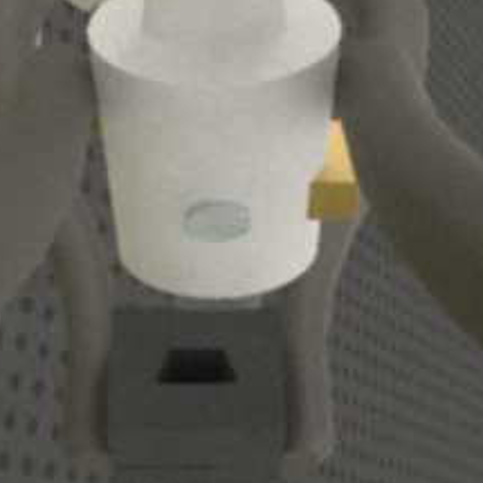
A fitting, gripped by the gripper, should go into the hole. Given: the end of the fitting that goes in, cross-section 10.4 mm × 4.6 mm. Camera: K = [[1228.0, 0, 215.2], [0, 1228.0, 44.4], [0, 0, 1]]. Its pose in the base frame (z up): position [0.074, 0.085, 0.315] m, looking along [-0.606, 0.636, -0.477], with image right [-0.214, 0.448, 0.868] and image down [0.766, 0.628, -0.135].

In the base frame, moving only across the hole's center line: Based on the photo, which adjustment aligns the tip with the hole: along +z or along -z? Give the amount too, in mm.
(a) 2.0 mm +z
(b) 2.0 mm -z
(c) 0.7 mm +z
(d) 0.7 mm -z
b
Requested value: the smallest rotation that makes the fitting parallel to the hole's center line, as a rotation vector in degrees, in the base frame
[-1, 0, 0]
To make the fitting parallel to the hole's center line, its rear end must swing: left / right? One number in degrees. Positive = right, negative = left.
1
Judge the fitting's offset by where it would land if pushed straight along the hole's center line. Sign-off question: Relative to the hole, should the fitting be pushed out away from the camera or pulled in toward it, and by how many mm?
In toward the camera, 2.9 mm
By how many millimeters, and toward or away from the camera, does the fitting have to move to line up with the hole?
2.9 mm toward the camera.
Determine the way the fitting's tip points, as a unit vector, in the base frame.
[0.00, 0.89, -0.45]
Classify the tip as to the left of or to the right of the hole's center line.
right
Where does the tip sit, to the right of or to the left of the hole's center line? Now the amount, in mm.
right, 3.0 mm
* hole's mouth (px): (196, 365)
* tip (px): (218, 293)
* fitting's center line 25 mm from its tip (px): (216, 188)
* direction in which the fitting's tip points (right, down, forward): [0.01, 0.62, 0.78]
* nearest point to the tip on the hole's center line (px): (195, 314)
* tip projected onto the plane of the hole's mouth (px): (218, 345)
